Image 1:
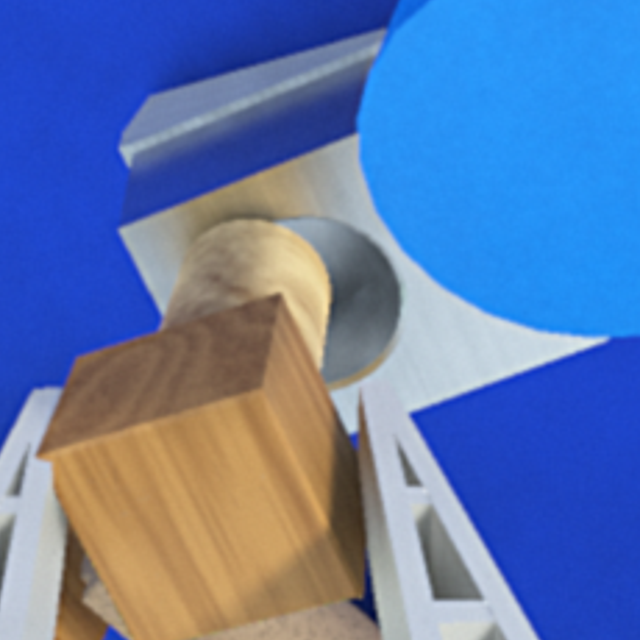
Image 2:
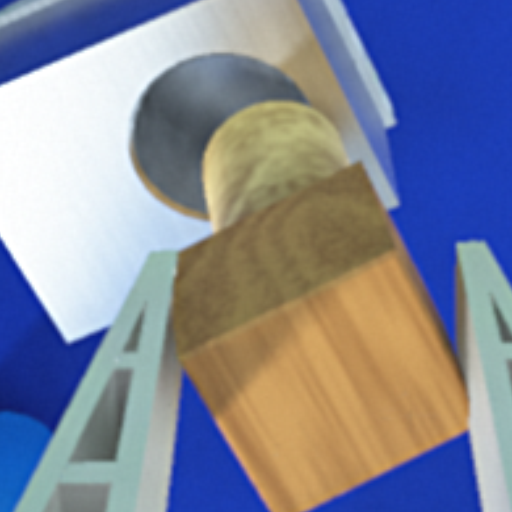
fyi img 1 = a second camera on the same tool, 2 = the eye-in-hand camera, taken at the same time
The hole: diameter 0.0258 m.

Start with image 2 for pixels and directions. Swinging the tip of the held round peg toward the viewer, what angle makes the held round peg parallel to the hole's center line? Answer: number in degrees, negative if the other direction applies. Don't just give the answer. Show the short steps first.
If it were straight, the held round peg would be seen about 31° from end-on
It's seen about 31° from end-on
Its back end leans 31 - 31 = 0°
=> 0
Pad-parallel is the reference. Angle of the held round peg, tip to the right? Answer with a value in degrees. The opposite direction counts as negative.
-9
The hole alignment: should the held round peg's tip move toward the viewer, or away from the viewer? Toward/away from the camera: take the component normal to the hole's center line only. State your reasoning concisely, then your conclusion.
Image 2: tip at (274, 165), hole at (222, 139)
Image 1: tip at (253, 288), hole at (307, 306)
Let g be the gap along the axis, d the offset away from image 2's camera, and s the offset to the right in image 2
s ≈ 7.4 mm
In image 2 it looks 3.4 mm out along the axis: 0.5 g + 0.87 d - 0.03 s = 3.4
In image 1 it looks -2.9 mm out along the axis: 0.5 g - 0.86 d - 0.1 s = -2.9
Solving: g = 1.4 mm, d = 3.3 mm
=> Toward
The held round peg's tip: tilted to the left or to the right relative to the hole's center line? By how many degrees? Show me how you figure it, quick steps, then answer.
Tip at (274, 165)
30 mm back along its center line: (308, 291)
If it were straight, that would be at (278, 296)
The difference has a component of 30.4 px to the right
At about 8.21 px/mm, that's 30.4 / 8.21 = 3.7 mm
Its back end leans asin(3.7 / 30) = 7° that way, so its tip points to the left
=> Left, 7°
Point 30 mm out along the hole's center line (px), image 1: (318, 440)
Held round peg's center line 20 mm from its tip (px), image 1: (234, 371)
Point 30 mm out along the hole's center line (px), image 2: (217, 265)
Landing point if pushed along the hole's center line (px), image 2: (274, 160)
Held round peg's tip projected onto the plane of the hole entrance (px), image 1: (253, 282)
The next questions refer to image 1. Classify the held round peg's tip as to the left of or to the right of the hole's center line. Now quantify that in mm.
Left, 7.1 mm
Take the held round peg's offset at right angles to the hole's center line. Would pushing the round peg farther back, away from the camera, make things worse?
No
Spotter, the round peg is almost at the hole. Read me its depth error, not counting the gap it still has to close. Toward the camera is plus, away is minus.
+4.0 mm
